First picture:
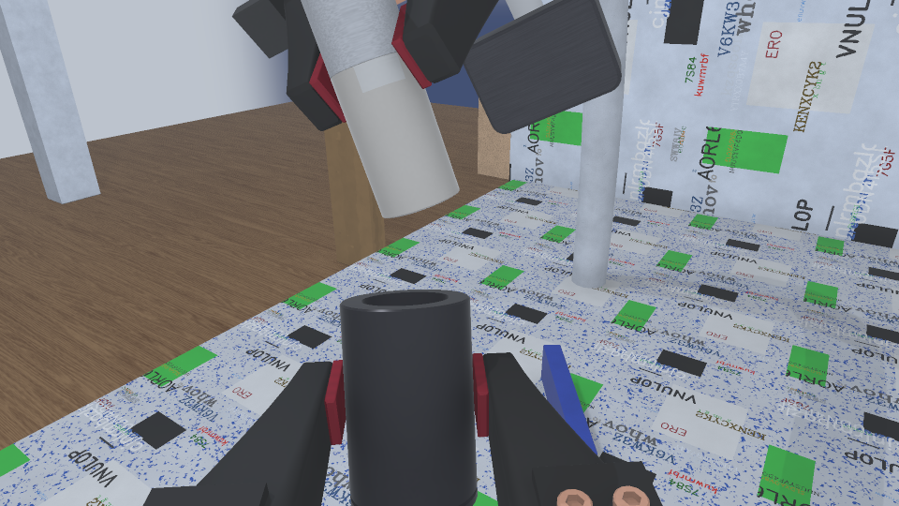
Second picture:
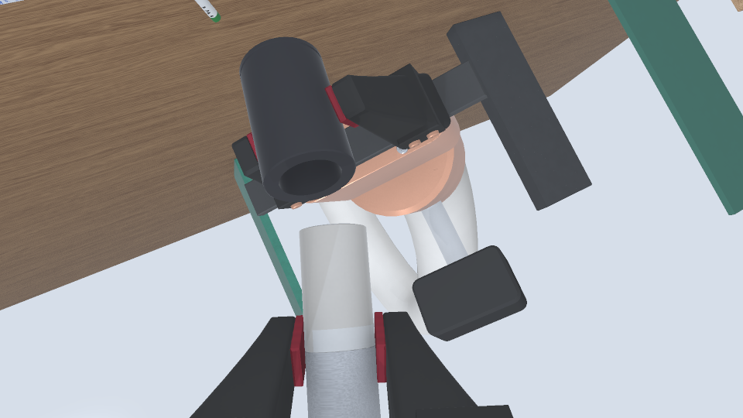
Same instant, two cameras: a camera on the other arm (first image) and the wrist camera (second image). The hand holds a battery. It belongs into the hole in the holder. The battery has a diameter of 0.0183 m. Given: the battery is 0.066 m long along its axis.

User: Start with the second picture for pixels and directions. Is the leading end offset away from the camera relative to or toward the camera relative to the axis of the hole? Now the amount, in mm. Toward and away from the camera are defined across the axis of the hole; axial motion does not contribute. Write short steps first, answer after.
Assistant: The second picture: leading end at [332, 228], hole at [310, 178]
The first picture: leading end at [421, 204], hole at [405, 298]
Let g be the gap along the axis, d the offset away from the second picture's camera, and s the offset to the right in the second picture
s ≈ 2.3 mm
In the second picture it looks 14.7 mm out along the axis: 0.86 g + 0.51 d = 14.7
In the first picture it looks 20.8 mm out along the axis: 0.99 g - 0.13 d - 0.07 s = 20.8
Solving: g = 20.4 mm, d = -5.6 mm
Answer: Toward, 5.6 mm
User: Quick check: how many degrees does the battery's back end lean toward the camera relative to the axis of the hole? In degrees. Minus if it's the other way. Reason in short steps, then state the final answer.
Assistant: If it were straight, the battery would be seen about 66° from end-on
It's seen about 81° from end-on
Its back end leans 81 - 66 = 15° away from the camera, so its leading end points toward the camera
Answer: -15
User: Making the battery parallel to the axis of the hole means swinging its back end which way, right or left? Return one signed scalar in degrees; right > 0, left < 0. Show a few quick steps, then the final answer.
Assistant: Leading end at [332, 228]
30 mm back along its center line: [339, 342]
If it were straight, that would be at [362, 335]
The difference has a component of 23.7 px left
At about 3.97 px/mm, that's 23.7 / 3.97 = 6.0 mm
Its back end leans asin(6.0 / 30) = 12° that way, so its leading end points right
Answer: 12
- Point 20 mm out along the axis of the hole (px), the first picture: [401, 207]
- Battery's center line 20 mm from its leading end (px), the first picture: [390, 117]
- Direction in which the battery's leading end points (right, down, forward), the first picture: [0.32, 0.92, 0.23]
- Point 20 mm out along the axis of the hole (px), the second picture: [326, 237]
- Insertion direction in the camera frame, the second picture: [-0.28, -0.86, 0.43]
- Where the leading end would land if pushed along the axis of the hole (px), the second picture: [315, 167]
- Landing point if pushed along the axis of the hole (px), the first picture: [425, 294]
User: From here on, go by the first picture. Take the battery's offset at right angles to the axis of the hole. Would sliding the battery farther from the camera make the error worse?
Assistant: Yes
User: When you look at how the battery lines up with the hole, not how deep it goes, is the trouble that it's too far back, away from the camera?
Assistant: Yes
